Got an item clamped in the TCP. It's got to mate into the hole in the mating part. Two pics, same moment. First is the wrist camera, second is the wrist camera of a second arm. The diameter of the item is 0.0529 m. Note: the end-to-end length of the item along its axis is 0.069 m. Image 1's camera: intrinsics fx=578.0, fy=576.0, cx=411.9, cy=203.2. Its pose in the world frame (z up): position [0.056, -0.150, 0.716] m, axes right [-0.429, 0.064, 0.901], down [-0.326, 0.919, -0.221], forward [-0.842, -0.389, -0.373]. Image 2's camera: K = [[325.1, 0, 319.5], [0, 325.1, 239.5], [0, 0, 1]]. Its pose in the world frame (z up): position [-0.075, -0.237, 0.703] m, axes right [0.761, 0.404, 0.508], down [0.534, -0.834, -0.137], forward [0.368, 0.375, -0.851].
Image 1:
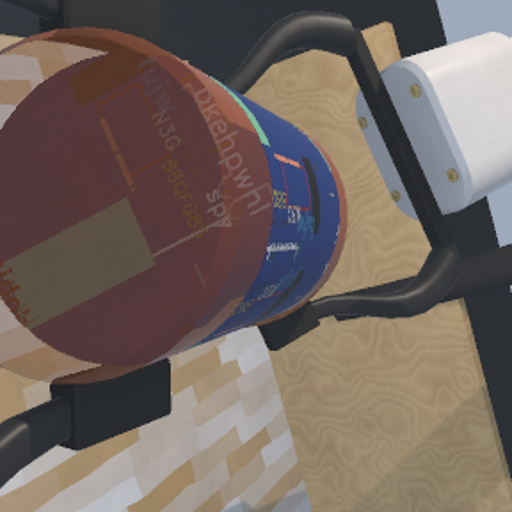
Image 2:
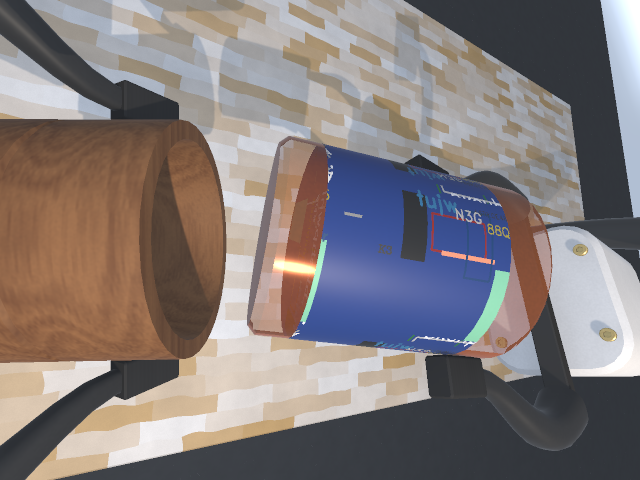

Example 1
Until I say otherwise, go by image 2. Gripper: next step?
Swing the item's back end 10.4° up in the image and 10.9° closer to the camera, pivoting on its leading end. Move the item 2 mm down in the image and 7 mm farther from the camera. Then slide it straight in.

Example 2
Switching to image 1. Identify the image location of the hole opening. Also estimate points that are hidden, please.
[235, 218]

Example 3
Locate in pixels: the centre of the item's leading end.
[251, 216]

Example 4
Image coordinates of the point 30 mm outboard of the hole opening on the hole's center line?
[214, 225]

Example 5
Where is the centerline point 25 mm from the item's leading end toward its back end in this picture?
[206, 213]

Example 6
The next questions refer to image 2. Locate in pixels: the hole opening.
[197, 239]

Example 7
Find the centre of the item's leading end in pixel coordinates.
[262, 233]

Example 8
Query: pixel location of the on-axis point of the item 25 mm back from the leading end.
[348, 248]

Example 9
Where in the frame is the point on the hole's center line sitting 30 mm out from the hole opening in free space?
[300, 238]

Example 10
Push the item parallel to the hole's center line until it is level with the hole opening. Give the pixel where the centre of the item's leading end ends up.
[188, 233]

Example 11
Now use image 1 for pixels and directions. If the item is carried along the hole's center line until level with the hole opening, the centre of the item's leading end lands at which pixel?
[260, 213]
